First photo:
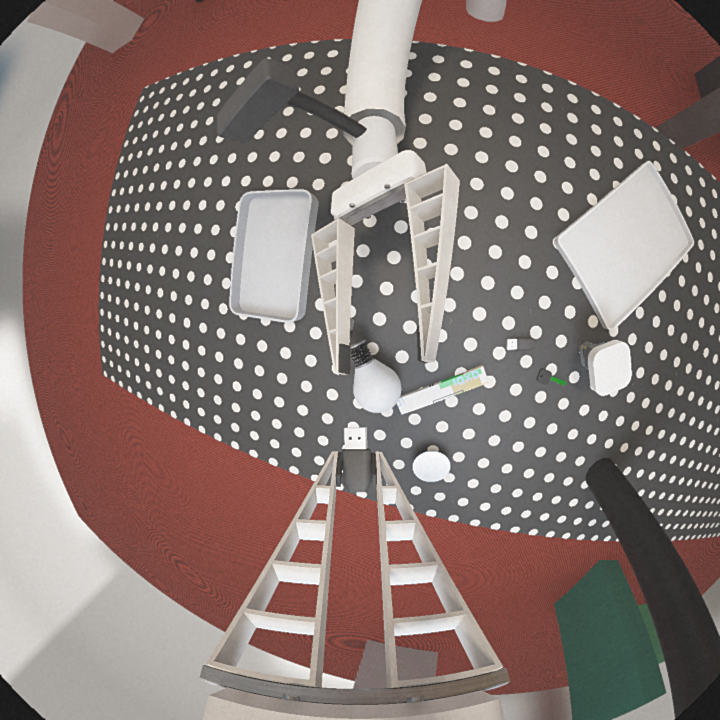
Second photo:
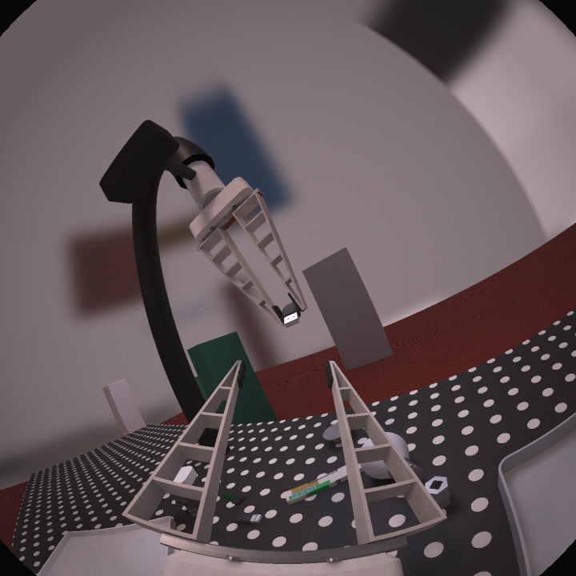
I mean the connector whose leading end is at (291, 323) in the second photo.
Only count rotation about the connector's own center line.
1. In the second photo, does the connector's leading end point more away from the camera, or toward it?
toward
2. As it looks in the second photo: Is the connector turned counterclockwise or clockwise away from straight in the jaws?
clockwise
